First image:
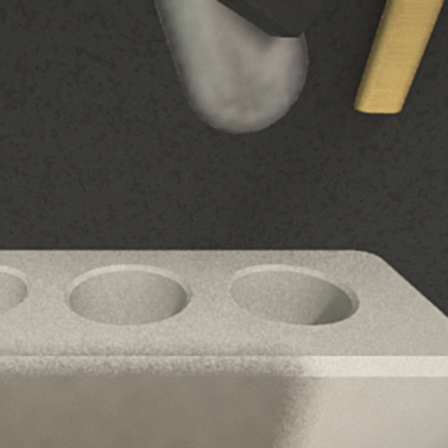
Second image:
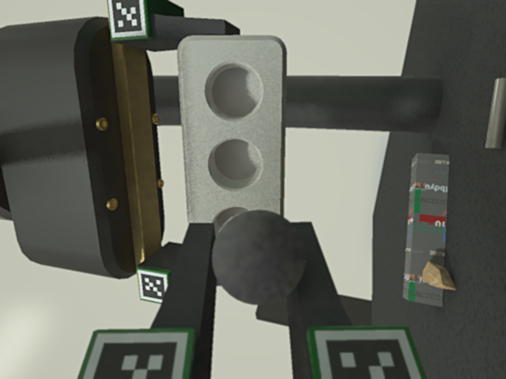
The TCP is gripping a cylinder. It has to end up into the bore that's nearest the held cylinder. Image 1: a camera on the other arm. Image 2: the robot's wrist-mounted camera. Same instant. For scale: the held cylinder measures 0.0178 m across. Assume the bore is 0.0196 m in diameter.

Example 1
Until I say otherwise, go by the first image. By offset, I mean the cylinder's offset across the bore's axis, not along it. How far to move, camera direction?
1 mm toward the camera.
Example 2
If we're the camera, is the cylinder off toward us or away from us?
away from us
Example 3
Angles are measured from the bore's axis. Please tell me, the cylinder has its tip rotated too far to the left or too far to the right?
Too far to the right.
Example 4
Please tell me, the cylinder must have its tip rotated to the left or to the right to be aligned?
To the left.
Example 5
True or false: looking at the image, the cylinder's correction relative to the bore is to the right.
True
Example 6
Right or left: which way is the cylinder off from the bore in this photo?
It's off to the left.
